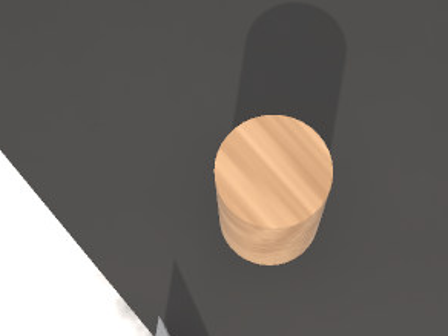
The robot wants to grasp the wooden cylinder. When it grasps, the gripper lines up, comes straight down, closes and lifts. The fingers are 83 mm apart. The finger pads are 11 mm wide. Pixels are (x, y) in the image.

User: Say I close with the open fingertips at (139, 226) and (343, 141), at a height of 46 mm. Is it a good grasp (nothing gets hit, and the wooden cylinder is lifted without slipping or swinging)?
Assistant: Yes
